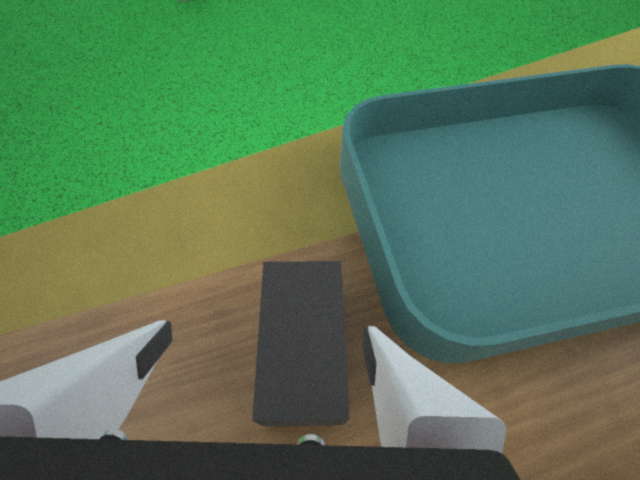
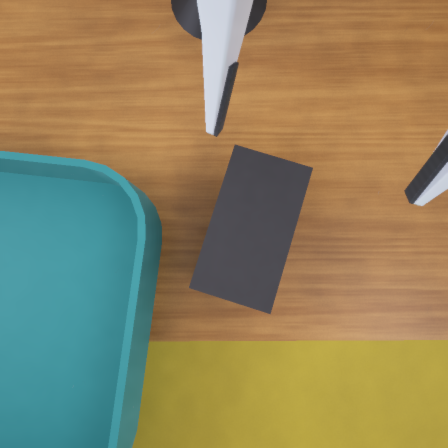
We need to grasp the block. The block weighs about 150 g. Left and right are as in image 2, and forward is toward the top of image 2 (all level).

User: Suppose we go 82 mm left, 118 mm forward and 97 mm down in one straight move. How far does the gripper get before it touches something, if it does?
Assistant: All the way
